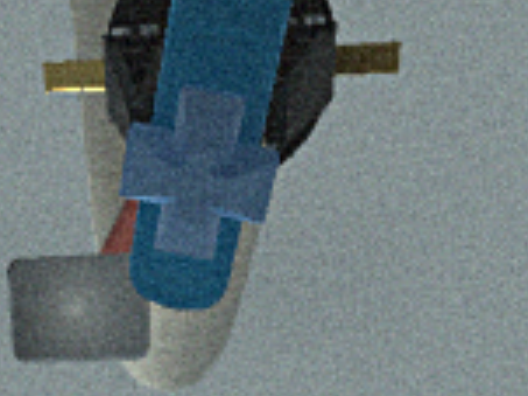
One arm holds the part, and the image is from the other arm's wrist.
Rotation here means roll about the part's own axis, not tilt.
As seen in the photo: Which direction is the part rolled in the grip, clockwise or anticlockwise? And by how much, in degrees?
clockwise, 12.8°

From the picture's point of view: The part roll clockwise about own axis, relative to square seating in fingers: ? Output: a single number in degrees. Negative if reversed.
12.8
